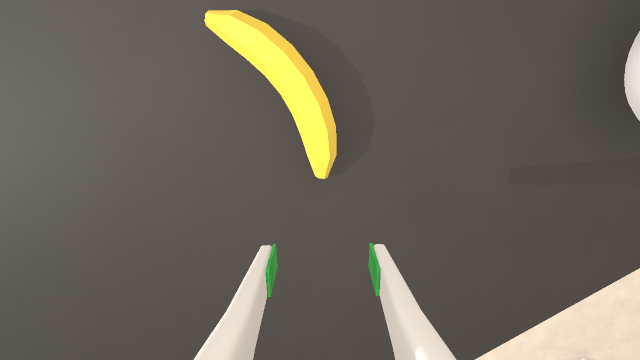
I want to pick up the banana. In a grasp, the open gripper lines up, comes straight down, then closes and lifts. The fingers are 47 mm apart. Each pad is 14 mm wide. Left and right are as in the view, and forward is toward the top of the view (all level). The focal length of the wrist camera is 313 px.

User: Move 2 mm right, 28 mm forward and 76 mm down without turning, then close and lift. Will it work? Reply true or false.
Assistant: false
